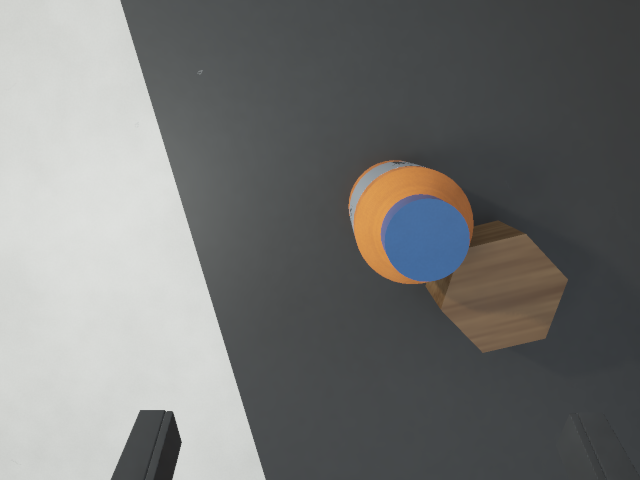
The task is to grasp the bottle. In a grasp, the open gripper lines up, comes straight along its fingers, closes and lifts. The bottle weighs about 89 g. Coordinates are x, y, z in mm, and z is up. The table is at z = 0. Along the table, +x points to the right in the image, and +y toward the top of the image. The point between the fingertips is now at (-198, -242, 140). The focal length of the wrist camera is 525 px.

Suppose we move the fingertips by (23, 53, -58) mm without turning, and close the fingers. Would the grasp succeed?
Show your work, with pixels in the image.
Open fingertips: (283, 195) and (568, 195)
Their height above the table: 82 mm
Way in: clear.
The fingers overlap it by 15 mm from their tips.
Width at the pads: 27 mm
Once gripped, the pads press on it about 5° from head-on.
Weight: about 89 g
Center of mass: (404, 217)
The pads can hold that.
Answer: Yes.
